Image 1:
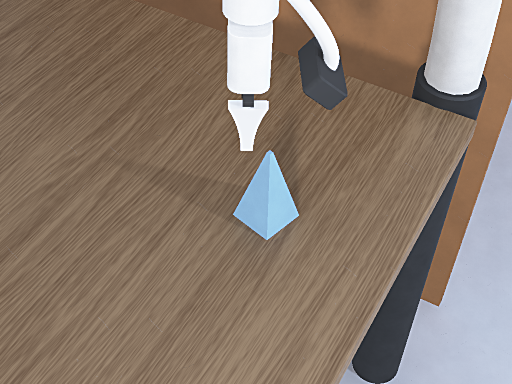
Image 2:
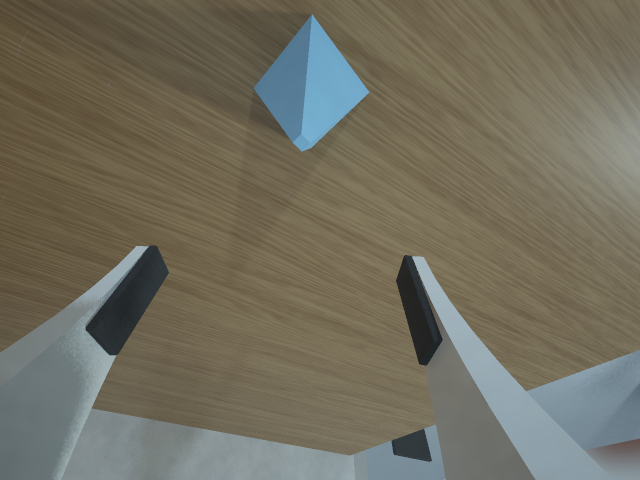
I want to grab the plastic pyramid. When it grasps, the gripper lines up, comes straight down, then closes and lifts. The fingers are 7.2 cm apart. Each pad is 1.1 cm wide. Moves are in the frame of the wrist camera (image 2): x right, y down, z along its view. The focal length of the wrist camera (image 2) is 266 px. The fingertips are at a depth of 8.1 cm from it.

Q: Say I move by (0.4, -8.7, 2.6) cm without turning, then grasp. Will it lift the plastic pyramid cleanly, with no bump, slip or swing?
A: No

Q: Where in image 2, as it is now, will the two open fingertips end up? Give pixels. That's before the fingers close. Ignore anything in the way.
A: (211, 37) and (389, 45)

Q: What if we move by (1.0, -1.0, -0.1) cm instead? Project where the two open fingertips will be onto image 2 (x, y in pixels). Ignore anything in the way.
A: (195, 225) and (434, 234)

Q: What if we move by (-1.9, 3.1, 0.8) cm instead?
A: (120, 350) and (334, 357)

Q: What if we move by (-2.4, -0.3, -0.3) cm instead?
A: (74, 248) and (320, 258)

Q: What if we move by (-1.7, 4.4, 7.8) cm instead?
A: (212, 322) and (332, 327)

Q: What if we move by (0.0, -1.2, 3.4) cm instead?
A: (210, 226) and (375, 233)

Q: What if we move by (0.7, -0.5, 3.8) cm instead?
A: (228, 241) and (389, 247)

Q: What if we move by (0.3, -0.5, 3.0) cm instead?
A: (212, 242) and (384, 249)

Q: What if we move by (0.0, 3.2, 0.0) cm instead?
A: (164, 363) and (399, 370)
